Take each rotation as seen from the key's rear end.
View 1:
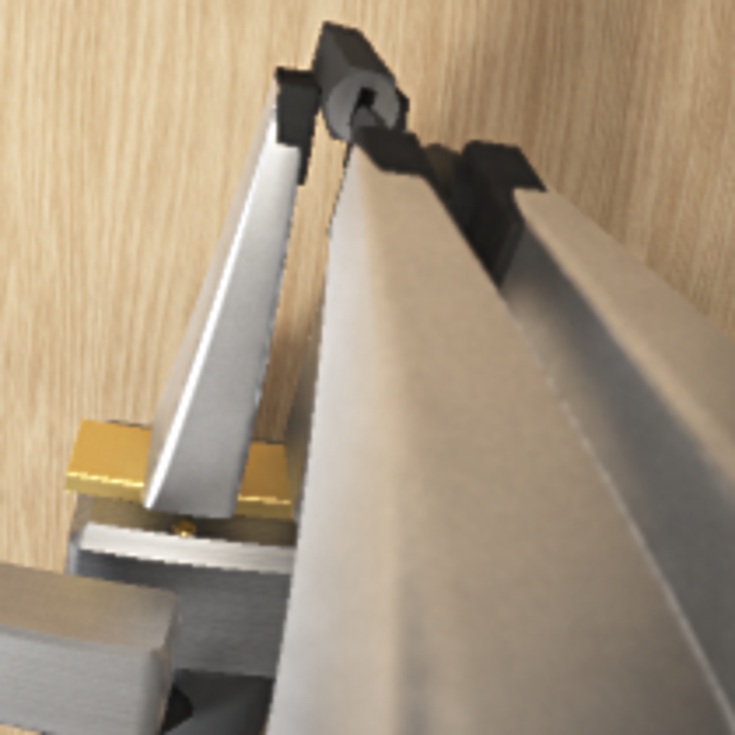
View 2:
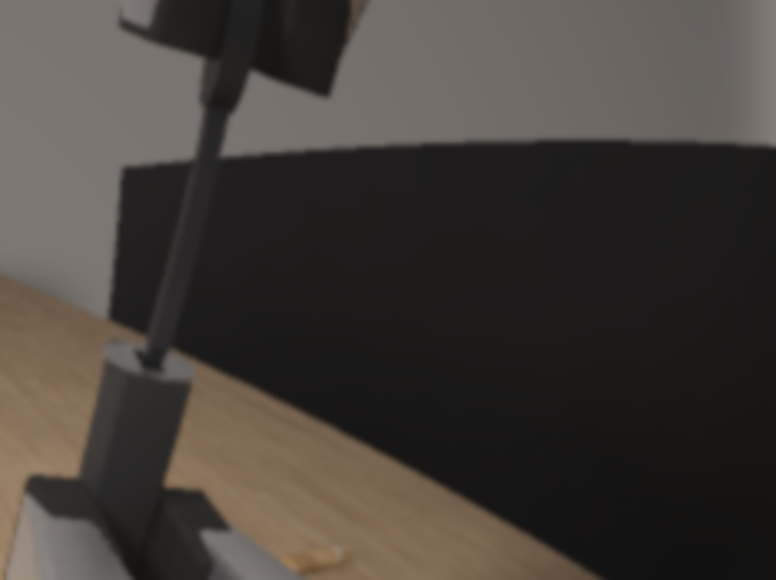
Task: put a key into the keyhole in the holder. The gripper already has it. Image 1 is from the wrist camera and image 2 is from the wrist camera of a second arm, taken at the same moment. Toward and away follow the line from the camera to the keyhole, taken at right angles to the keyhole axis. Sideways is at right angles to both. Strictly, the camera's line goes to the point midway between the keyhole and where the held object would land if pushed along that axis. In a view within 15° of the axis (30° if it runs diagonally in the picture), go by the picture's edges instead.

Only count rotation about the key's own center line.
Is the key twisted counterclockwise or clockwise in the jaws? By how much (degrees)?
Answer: 14 degrees clockwise

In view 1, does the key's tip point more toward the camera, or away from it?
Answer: Away

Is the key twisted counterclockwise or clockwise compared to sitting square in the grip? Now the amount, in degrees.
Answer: 14 degrees clockwise
